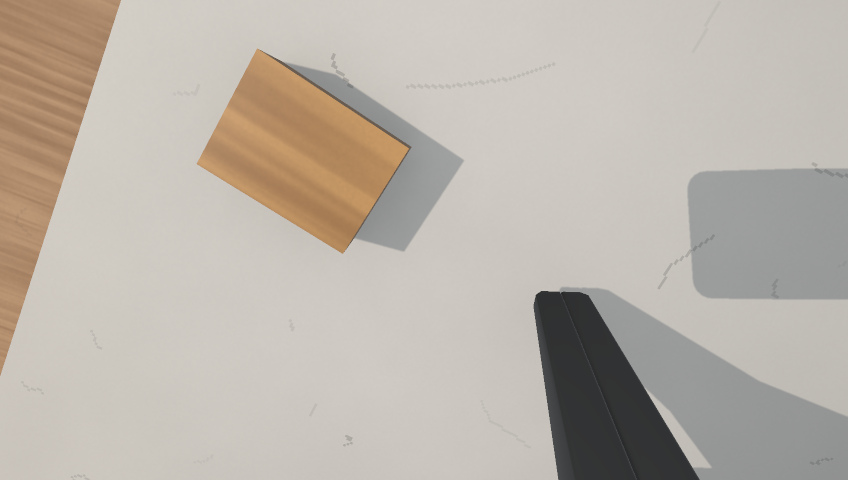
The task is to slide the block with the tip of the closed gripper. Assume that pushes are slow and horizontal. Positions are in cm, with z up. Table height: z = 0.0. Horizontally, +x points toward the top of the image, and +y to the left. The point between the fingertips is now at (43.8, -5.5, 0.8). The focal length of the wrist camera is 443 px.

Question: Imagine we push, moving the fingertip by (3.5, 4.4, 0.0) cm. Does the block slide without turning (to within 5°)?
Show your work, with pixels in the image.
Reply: The push goes from (559, 297) to (359, 137).
In the image, it goes mostly left.
The center of mass is at (311, 154).
The push's line passes above the center of mass.
Pushing left, above the center of mass, turns it counterclockwise.
Answer: No
